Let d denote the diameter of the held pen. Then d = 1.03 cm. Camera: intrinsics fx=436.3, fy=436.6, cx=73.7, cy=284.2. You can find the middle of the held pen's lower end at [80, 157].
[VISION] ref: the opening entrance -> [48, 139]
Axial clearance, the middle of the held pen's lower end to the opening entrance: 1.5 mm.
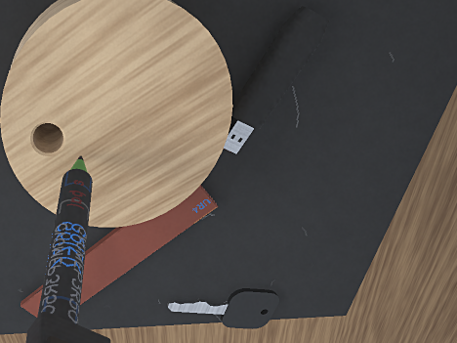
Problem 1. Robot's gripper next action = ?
Tilt the held pen's rear end 6.7 degrees right and 8.6 degrees toward the camera, pivoting on its leading end. Move the held pen 1.15 cm left and 0.62 cm toward the camera. Then push it straight in.
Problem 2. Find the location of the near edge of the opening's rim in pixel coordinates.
[47, 124]
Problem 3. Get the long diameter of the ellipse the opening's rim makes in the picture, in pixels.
31 px
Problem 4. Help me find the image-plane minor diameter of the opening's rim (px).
30 px
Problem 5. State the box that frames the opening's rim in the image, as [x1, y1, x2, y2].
[32, 124, 63, 154]
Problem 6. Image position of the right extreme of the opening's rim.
[63, 139]
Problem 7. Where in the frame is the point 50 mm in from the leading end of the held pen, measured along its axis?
[67, 253]
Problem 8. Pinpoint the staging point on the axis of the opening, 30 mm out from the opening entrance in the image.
[46, 177]
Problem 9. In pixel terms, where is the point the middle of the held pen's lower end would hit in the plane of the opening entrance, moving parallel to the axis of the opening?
[80, 155]
